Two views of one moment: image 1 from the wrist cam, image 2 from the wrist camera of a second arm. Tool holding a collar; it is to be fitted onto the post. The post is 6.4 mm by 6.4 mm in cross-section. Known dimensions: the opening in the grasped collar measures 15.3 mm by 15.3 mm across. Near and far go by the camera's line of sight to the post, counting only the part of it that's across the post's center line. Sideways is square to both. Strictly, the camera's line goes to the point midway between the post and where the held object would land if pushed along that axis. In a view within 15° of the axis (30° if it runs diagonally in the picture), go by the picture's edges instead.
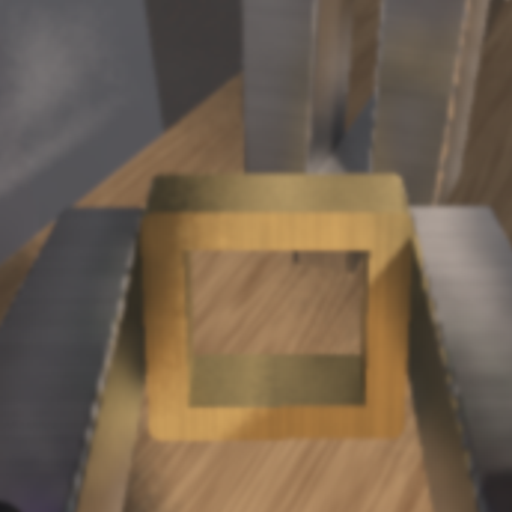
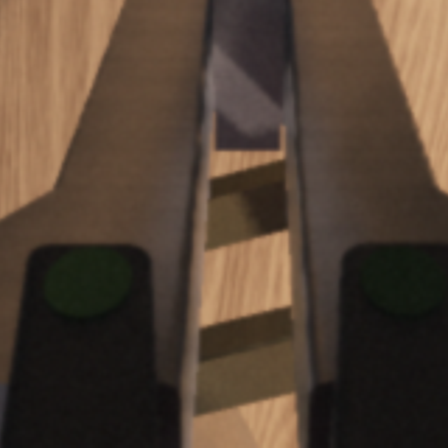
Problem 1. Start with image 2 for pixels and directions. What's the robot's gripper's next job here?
Swing the collar's tail end 20 deg to the left, pivoting on its leading end. Shift the collar 3.1 mm further from the camera. Then guide it straight on.
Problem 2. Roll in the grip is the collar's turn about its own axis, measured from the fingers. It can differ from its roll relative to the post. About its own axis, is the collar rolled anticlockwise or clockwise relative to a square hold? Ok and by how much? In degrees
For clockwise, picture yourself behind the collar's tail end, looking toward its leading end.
0 deg
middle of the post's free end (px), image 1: (321, 244)
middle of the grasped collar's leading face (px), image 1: (276, 282)
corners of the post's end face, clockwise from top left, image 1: (297, 217), (346, 226), (345, 272), (296, 262)
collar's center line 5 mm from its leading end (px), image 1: (276, 315)
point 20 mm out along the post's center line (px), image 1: (248, 364)
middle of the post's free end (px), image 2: (248, 131)
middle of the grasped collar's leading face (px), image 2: (244, 248)
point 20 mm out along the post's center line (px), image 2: (247, 277)
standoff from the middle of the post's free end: 12.3 mm
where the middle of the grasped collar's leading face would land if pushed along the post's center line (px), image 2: (244, 155)
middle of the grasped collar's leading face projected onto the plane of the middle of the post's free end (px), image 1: (318, 216)
